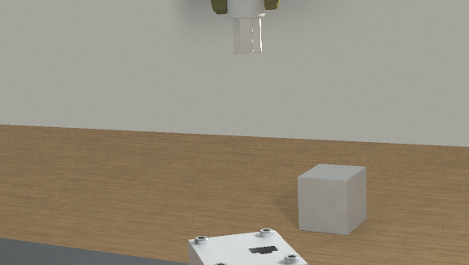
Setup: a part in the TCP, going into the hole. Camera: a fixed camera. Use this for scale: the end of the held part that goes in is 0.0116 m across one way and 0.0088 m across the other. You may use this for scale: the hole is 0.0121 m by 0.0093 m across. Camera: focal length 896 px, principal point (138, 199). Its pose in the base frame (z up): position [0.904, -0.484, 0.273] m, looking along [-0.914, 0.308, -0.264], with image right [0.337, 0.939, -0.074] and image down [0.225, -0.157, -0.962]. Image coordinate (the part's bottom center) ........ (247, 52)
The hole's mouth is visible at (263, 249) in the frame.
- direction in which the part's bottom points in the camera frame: [0.07, 0.96, 0.26]
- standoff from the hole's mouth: 86.5 mm
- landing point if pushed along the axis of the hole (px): (255, 242)
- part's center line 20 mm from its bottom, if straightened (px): (245, 5)
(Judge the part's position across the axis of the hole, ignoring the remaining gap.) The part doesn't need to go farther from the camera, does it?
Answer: No, it doesn't.
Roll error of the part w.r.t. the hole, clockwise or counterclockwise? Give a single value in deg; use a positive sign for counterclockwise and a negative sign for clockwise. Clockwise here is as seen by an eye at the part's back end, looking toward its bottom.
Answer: -18
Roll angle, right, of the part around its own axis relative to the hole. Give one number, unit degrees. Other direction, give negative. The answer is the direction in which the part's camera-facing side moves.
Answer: -18
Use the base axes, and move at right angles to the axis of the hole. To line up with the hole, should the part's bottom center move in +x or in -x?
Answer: +x
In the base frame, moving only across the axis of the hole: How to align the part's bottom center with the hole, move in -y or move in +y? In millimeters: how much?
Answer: -y, 1.7 mm
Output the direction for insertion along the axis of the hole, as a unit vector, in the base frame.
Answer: [0.00, 0.00, -1.00]
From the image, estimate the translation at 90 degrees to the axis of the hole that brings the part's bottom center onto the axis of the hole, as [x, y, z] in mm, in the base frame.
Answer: [10.8, -1.7, 0.0]
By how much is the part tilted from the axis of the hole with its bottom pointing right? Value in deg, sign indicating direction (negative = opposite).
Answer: 0
